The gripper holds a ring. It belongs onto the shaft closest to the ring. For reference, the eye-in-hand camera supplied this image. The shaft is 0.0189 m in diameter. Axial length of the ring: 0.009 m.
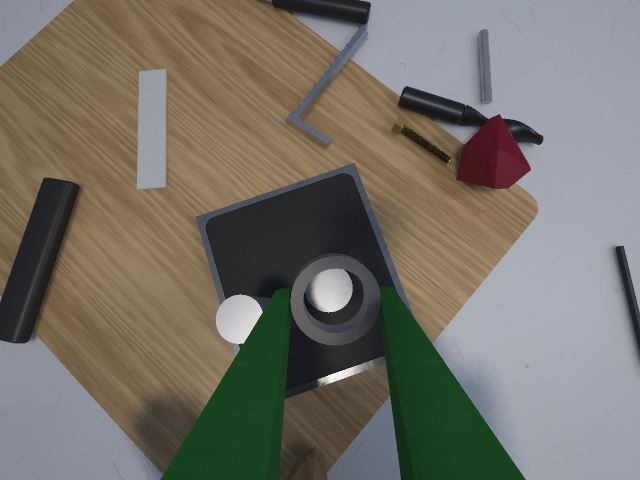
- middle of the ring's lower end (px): (333, 295)
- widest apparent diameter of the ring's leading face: 84 px
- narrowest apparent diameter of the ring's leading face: 82 px
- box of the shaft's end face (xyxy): [304, 264, 352, 312]
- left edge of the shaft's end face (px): (304, 287)
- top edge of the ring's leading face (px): (334, 253)
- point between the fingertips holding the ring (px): (334, 292)
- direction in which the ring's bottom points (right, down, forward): [-0.05, -0.07, 1.00]
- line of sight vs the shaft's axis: 3.1°

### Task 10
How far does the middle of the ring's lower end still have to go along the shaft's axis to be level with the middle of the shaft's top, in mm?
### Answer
Hard to tell when looking along the axis: about 11 to 26 mm. A look from the side would help.
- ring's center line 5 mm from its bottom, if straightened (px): (333, 294)
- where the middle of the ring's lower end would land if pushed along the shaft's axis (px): (333, 296)
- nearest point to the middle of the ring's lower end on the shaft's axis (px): (327, 285)

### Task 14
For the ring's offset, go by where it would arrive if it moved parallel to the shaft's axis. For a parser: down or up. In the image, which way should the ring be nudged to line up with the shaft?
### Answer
up

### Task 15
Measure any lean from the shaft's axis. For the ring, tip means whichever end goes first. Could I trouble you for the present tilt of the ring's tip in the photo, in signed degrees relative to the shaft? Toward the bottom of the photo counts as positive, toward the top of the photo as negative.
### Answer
-14.4°

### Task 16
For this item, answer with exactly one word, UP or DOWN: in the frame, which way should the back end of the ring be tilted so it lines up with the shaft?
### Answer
UP

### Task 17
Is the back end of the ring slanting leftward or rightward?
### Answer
It slants rightward.
